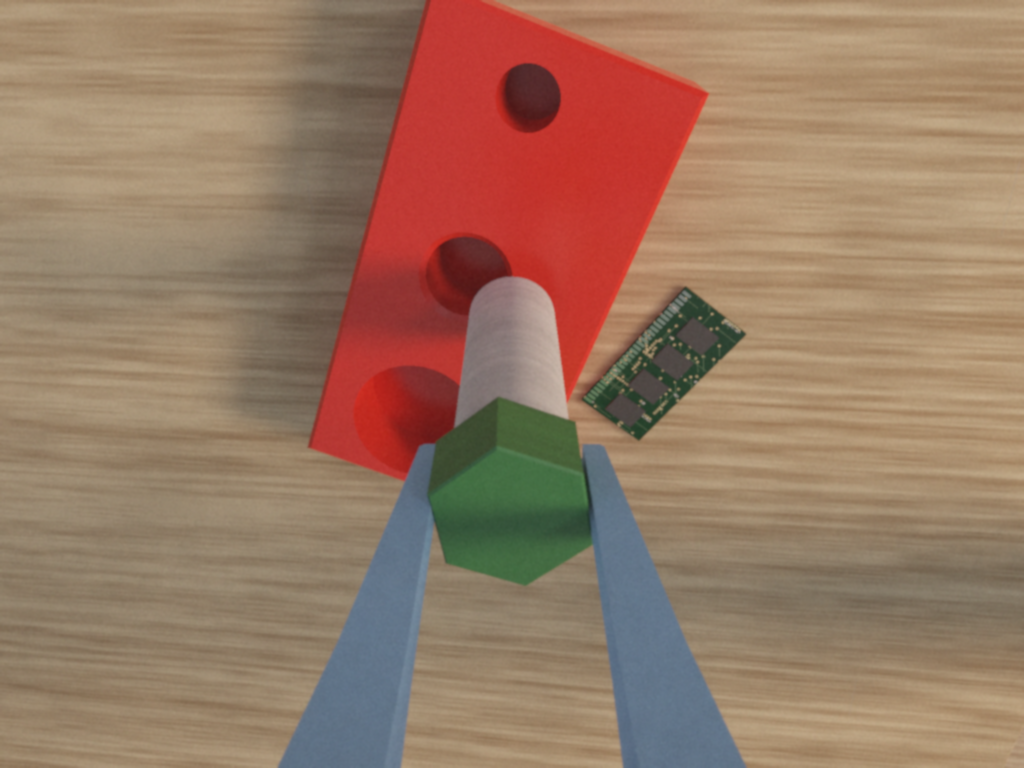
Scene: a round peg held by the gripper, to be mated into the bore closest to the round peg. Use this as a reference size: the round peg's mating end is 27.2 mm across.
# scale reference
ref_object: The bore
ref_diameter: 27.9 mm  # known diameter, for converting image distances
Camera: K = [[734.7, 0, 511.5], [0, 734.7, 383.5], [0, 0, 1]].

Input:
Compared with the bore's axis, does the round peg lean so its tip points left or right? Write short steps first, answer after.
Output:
Tip at [512, 315]
50 mm back along its center line: [512, 389]
If it were straight, that would be at [493, 387]
The difference has a component of 17.8 px right
At about 3.81 px/mm, that's 17.8 / 3.81 = 4.7 mm
Its back end leans asin(4.7 / 50) = 5° that way, so its tip points left
=> left
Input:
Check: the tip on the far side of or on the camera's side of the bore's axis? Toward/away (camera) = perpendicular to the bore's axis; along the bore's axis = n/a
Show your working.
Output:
Tip at [512, 315], bore at [465, 279]
Gap along the axis ≈ 12.0 mm
Pushed straight in, it lands at [515, 301]
Its miss has a component of 4.4 px away from the camera
Scale that way ≈ 2.79 px/mm
Offset = 4.4 / 2.79 = 1.6 mm
=> far side
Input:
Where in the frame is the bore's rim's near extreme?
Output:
[478, 241]
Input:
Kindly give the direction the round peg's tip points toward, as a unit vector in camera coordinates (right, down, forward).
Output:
[0.00, -0.47, 0.88]
